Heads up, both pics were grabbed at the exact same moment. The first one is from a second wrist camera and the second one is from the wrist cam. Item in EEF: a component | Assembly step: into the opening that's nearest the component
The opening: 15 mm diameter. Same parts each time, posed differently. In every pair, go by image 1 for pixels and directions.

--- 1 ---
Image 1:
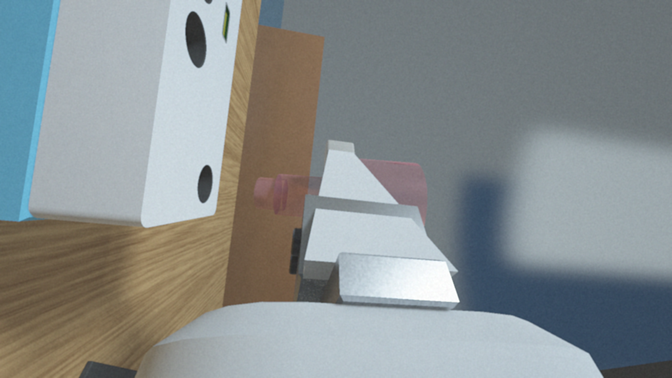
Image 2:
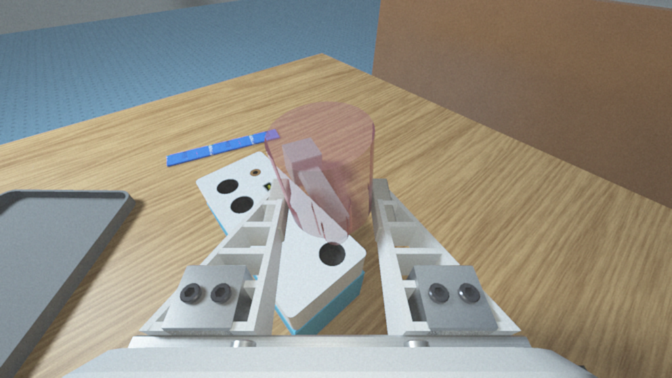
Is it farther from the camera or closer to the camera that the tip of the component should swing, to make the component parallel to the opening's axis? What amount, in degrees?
6° closer

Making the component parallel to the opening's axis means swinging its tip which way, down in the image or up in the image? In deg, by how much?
2° up
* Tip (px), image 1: (258, 192)

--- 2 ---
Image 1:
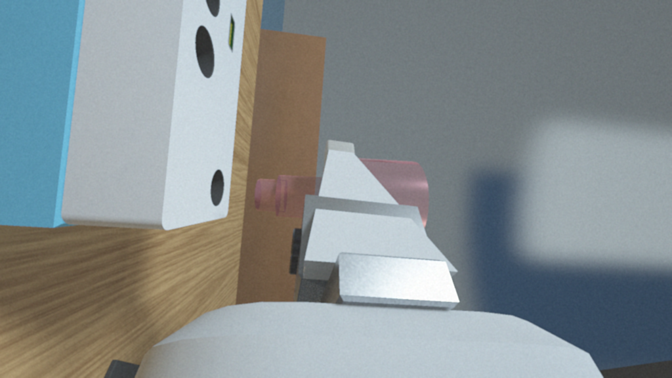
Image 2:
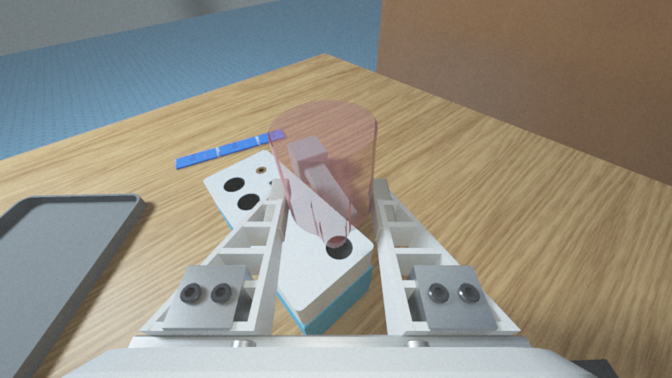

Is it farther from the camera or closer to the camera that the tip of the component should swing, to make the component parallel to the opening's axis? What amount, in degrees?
1° closer

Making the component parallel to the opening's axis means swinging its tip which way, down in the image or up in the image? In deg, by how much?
1° up
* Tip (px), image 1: (258, 194)
